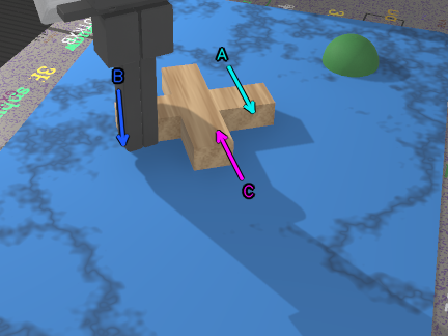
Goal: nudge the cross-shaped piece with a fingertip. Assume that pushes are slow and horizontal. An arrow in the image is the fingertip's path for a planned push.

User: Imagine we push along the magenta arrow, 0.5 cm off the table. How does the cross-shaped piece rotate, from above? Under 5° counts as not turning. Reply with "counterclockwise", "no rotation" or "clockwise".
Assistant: counterclockwise

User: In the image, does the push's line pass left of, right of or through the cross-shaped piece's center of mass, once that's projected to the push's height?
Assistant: Right of it

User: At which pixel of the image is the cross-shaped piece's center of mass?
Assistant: (195, 113)

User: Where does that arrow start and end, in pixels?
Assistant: From (241, 178) to (218, 132)
